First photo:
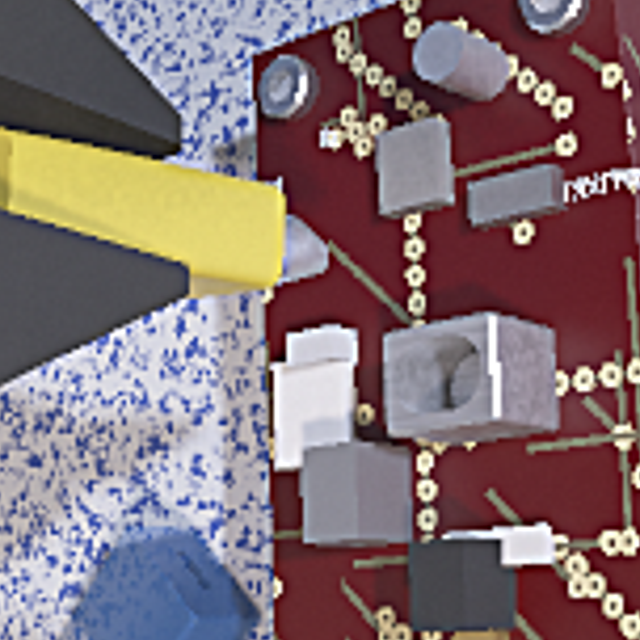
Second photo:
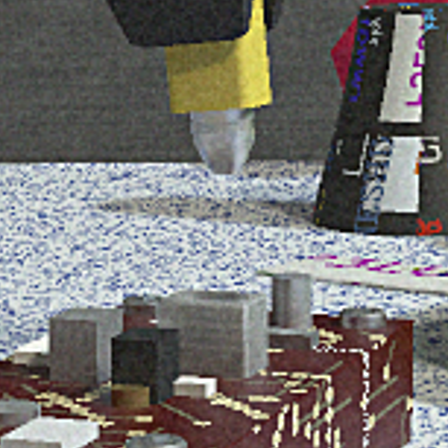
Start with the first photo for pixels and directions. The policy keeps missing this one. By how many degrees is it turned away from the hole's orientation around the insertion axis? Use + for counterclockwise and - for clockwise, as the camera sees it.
-6°
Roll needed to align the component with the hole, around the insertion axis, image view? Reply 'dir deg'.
ccw 6
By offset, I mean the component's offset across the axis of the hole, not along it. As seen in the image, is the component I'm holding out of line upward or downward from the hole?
upward
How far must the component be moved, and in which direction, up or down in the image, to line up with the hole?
6.7 mm down
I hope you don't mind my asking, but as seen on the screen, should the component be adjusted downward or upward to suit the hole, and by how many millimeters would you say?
Downward, 6.7 mm
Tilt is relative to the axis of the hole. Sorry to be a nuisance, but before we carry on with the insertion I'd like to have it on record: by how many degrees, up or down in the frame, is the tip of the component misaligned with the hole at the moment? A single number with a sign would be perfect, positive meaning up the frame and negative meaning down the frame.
+2°
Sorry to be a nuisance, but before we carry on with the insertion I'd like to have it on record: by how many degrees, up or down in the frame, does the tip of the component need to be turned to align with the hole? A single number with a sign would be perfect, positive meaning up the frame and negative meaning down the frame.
-2°
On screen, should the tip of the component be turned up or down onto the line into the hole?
down
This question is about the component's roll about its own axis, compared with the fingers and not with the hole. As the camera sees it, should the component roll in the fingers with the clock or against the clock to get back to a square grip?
against the clock
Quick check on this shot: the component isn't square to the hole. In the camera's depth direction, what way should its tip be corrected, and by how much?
Away from the camera, 5°
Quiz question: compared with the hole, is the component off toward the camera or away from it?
Away from it
